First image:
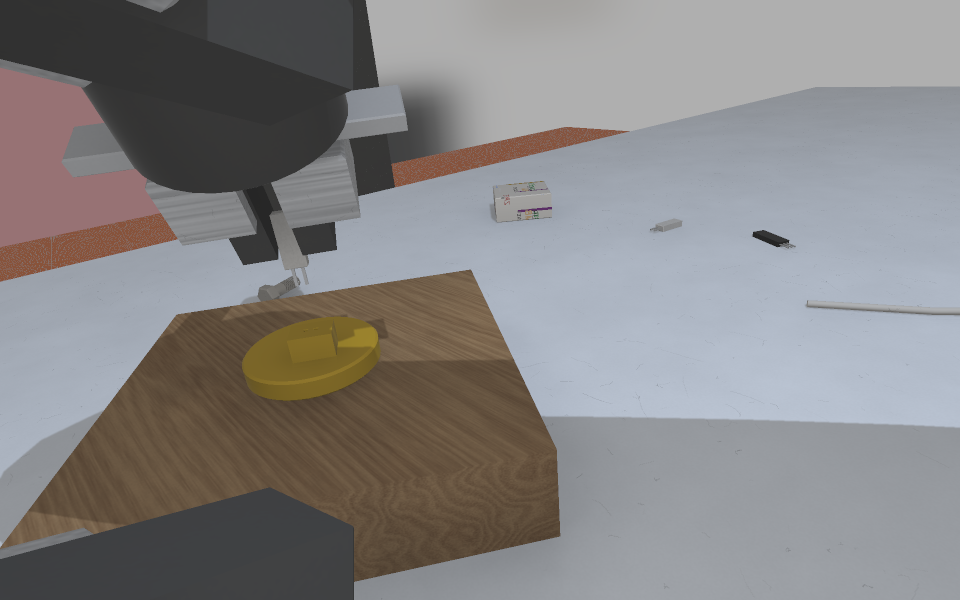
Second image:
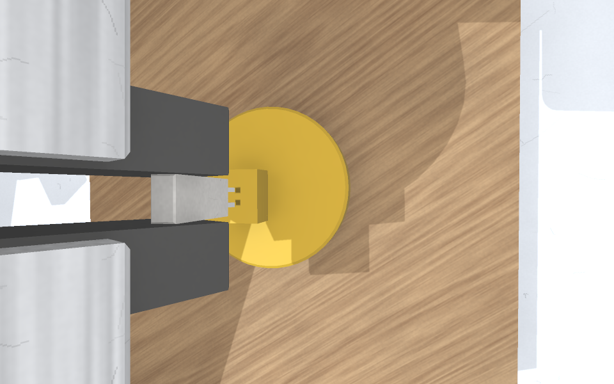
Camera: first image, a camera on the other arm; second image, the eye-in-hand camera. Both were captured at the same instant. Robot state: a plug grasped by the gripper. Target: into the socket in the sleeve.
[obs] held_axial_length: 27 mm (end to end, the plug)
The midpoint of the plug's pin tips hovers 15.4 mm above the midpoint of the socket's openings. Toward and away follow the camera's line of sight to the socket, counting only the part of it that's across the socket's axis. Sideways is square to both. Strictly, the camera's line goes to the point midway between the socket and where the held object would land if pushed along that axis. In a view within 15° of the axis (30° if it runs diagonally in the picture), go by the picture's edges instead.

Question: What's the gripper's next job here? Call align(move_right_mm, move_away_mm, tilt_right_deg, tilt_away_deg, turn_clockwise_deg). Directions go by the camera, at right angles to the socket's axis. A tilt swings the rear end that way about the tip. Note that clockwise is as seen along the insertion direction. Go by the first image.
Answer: align(-0.8, -5.5, 1, -1, 0)
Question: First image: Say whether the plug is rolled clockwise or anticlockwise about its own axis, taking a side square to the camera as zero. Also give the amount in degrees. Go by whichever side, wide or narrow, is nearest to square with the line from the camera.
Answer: Unclear from this view: somewhere between 40° clockwise and 5° clockwise. A closer look or another angle would help.
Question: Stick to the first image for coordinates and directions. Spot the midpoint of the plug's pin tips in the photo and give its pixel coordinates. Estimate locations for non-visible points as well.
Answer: [302, 285]
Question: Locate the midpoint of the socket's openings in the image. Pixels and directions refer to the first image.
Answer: [310, 329]
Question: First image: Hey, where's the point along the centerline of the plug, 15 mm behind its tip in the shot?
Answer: [291, 245]
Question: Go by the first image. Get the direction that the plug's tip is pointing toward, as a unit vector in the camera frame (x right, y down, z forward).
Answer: [0.11, 0.91, 0.40]
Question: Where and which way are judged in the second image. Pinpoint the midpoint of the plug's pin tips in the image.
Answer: [232, 197]
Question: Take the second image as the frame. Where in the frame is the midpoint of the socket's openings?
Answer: [237, 196]
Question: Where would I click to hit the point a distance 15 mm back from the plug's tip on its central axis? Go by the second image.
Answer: [200, 198]
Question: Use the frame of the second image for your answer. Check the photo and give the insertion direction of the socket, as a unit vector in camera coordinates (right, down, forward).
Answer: [0.22, -0.02, 0.98]
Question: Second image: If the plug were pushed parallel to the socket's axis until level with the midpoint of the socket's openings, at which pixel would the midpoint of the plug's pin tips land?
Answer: [255, 195]
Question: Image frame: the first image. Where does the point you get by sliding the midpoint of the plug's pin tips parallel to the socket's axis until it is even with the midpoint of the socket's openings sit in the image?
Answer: [311, 323]
